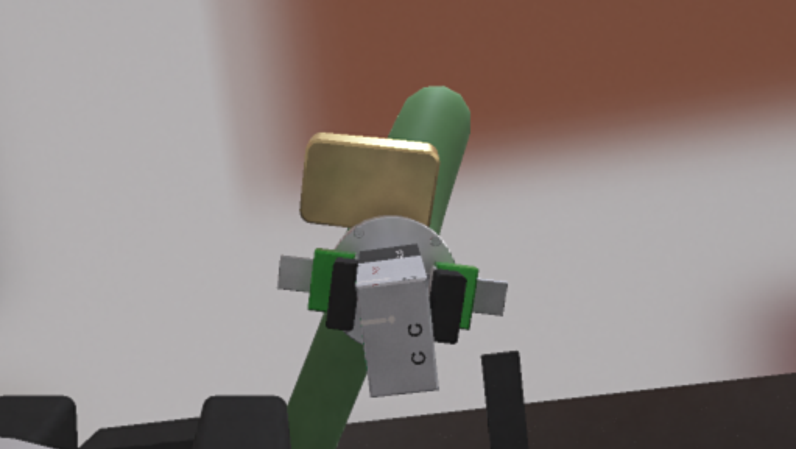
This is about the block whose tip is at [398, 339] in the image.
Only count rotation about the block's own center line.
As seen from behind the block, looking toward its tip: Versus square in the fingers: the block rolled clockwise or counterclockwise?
clockwise
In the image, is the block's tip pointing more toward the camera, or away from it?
toward
